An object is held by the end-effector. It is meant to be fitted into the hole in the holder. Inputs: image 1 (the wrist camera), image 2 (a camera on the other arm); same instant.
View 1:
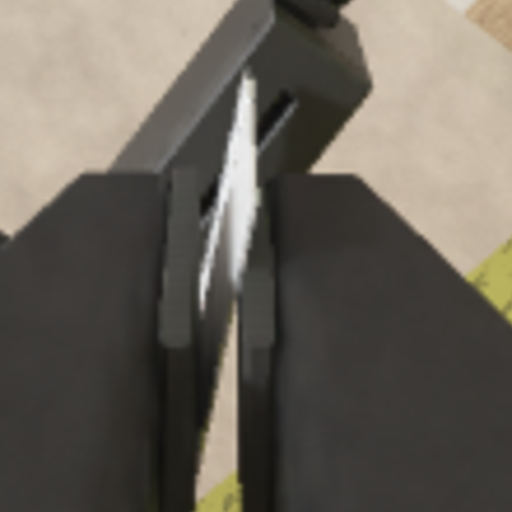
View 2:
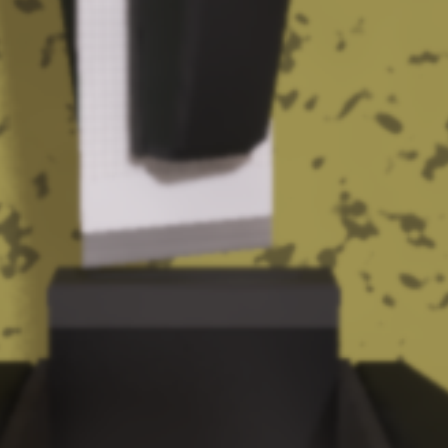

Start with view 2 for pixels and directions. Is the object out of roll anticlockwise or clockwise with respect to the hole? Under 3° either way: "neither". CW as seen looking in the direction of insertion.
Anticlockwise
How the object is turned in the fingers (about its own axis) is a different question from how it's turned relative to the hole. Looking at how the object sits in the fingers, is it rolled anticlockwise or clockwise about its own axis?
Clockwise
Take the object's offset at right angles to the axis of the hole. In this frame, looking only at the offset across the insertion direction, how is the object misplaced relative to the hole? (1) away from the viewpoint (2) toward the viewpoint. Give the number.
1
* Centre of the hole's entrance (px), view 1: (193, 222)
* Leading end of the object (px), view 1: (215, 220)
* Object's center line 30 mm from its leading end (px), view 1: (214, 365)
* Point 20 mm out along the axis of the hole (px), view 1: (189, 311)
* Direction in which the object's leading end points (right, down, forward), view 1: [-0.01, -0.14, 0.99]
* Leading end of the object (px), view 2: (179, 256)
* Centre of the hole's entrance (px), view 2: (193, 275)
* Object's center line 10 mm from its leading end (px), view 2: (179, 171)
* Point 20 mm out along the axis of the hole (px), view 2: (193, 102)
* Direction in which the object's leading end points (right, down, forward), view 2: [0.00, 0.98, 0.19]
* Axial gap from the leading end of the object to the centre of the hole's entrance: 2.0 mm
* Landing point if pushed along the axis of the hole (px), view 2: (179, 273)
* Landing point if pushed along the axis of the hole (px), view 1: (216, 212)
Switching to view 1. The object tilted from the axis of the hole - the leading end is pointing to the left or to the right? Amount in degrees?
0°
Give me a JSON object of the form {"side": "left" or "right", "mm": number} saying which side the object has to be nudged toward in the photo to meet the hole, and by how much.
{"side": "left", "mm": 1.7}
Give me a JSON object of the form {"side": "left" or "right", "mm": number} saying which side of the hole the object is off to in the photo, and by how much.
{"side": "right", "mm": 1.7}
